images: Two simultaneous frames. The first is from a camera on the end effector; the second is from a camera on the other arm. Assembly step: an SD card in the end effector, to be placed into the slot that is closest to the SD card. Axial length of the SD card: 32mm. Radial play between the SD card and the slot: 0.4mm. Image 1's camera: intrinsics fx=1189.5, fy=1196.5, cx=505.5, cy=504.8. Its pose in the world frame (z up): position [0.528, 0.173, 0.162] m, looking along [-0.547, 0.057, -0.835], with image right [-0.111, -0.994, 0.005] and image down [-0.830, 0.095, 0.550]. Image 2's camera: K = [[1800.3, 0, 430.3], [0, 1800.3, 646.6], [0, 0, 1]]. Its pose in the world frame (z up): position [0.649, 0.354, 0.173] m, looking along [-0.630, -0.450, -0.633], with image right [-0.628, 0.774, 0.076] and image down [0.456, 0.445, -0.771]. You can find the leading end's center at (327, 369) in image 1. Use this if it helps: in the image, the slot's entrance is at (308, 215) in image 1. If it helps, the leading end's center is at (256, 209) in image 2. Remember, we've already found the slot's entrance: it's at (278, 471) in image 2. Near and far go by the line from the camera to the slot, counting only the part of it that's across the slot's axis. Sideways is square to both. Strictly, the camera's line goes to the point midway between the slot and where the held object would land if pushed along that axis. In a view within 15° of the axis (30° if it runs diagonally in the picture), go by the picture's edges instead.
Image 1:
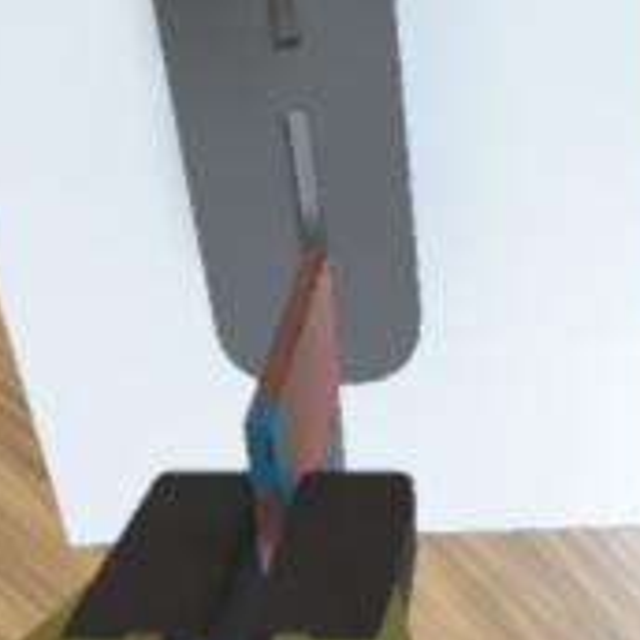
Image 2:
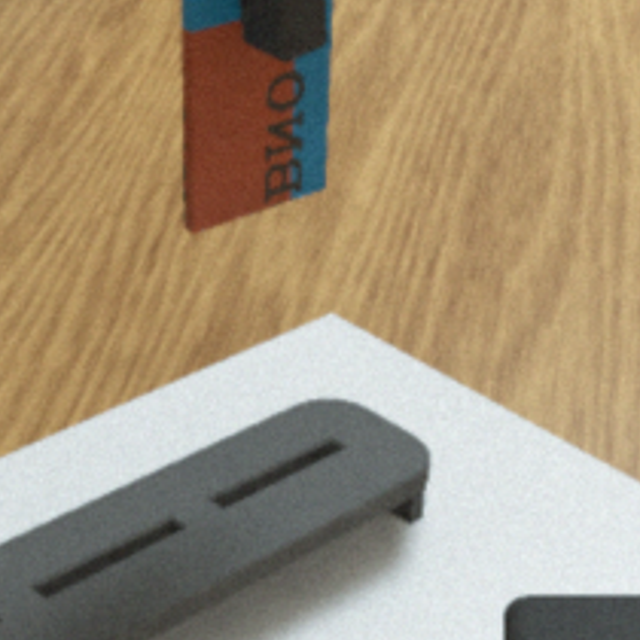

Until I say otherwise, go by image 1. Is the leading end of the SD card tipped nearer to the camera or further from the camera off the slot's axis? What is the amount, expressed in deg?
0 degrees
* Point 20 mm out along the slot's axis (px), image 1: (283, 279)
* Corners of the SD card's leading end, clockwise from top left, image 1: (305, 250), (328, 250), (347, 475), (327, 475)
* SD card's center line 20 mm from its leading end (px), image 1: (298, 480)
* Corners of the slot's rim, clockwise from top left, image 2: (210, 498), (330, 439), (343, 446), (223, 506)
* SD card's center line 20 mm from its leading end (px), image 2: (258, 69)
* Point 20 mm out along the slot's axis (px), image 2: (281, 356)
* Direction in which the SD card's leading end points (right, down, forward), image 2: [-0.08, 0.77, 0.63]
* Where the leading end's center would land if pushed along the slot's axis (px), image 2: (252, 449)
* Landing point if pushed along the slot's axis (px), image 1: (366, 222)
